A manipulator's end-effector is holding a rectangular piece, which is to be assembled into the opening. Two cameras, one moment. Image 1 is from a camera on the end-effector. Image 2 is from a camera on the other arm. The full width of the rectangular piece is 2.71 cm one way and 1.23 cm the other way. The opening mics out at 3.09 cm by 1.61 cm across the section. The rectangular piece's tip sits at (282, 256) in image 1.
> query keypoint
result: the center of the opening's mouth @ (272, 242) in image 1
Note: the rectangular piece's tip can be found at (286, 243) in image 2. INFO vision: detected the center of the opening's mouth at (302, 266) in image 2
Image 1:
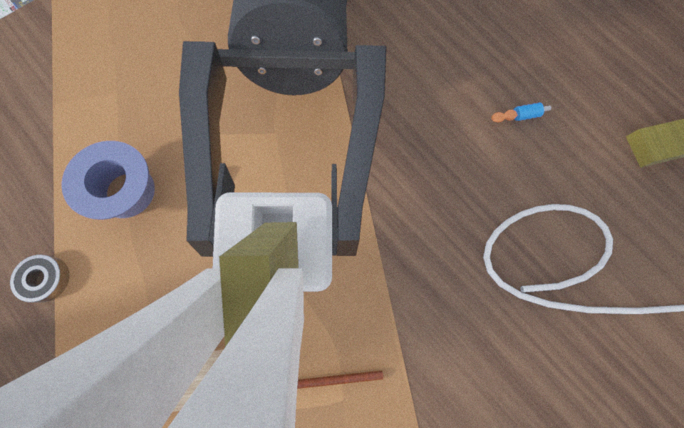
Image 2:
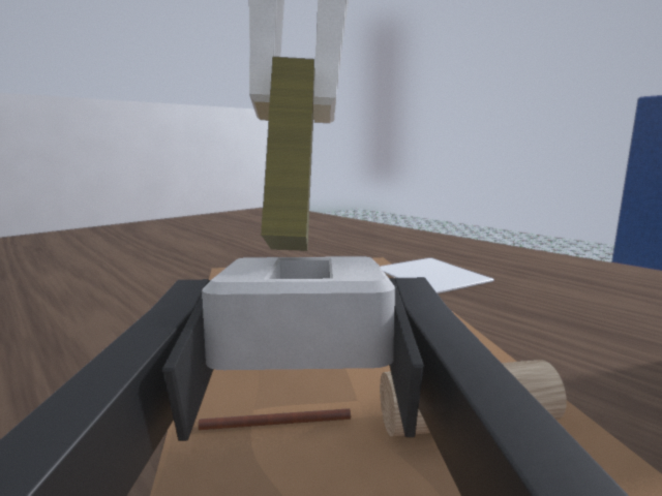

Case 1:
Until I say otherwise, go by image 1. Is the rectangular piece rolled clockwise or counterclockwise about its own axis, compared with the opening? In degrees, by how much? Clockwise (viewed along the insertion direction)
Counterclockwise, 1°
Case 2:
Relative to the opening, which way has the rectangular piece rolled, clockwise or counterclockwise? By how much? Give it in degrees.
Counterclockwise, 1°
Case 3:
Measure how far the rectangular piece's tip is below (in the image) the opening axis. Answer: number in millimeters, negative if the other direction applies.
5.7
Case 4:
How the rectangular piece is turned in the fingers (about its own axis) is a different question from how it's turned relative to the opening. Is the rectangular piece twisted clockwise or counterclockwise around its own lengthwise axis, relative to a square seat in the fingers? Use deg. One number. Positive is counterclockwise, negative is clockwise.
1
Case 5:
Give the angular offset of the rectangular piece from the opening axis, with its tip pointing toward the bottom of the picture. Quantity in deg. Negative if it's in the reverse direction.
-17
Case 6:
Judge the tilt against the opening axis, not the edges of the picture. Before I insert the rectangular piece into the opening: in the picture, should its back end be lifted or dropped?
Lifted
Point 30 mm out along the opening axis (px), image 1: (259, 235)
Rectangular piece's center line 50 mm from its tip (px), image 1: (250, 304)
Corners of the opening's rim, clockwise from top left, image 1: (254, 205), (293, 206), (291, 280), (251, 281)
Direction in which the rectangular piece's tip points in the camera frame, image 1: [0.00, -0.14, 0.99]
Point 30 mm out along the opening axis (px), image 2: (300, 162)
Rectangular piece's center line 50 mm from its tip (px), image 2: (295, 91)
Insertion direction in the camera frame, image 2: [0.01, 0.99, 0.14]
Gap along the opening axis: 6.1 mm
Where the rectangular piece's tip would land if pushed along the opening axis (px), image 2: (287, 263)
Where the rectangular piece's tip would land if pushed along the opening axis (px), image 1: (284, 256)
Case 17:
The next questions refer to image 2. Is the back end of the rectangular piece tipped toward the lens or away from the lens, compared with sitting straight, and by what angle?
Away from the lens, 17°
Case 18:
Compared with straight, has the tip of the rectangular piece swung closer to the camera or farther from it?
closer
